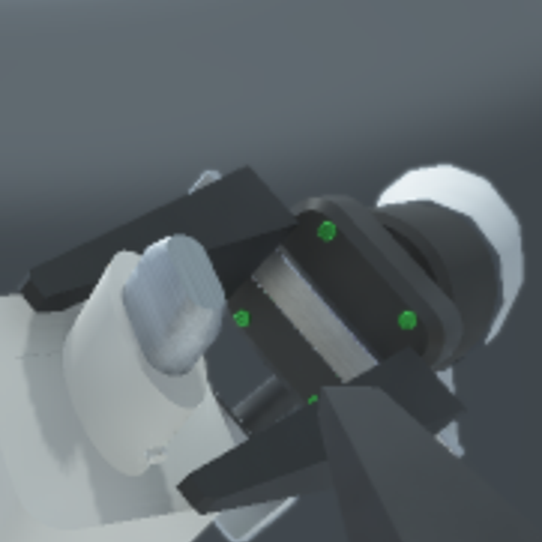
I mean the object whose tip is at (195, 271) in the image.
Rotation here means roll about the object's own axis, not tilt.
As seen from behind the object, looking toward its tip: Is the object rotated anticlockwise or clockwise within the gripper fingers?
Anticlockwise
